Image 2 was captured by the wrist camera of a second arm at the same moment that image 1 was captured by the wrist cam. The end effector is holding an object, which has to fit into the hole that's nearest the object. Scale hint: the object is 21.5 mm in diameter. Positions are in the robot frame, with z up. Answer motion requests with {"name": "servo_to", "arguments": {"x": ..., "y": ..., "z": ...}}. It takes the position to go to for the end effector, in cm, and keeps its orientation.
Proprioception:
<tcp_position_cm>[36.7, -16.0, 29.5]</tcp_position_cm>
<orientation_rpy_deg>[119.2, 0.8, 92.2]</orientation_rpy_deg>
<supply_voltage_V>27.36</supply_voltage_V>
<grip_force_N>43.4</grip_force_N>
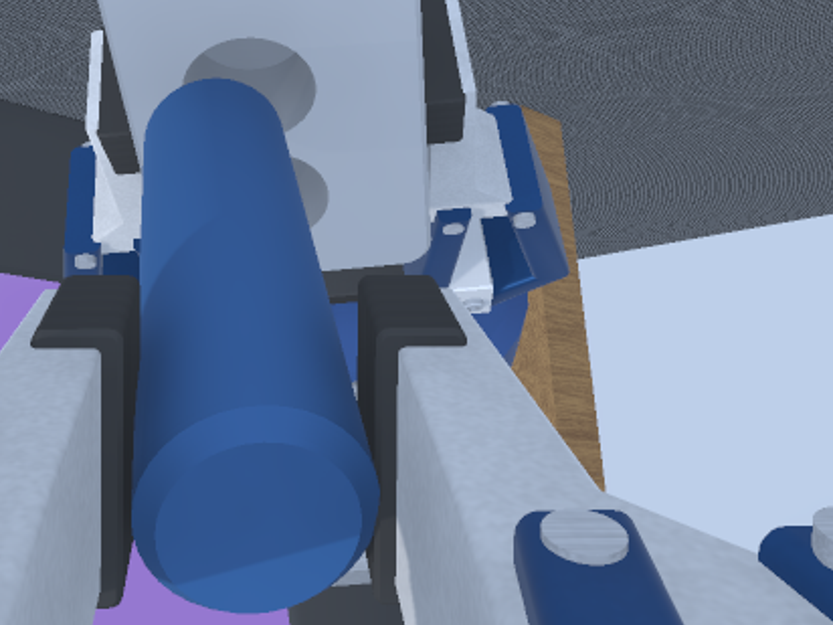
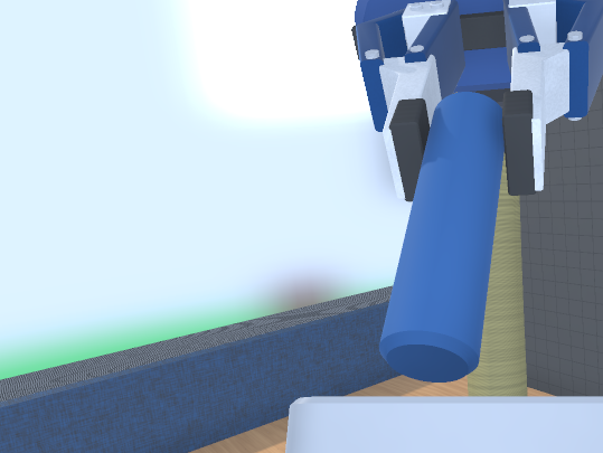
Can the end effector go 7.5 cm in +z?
{"name": "servo_to", "arguments": {"x": 36.7, "y": -16.0, "z": 37.0}}
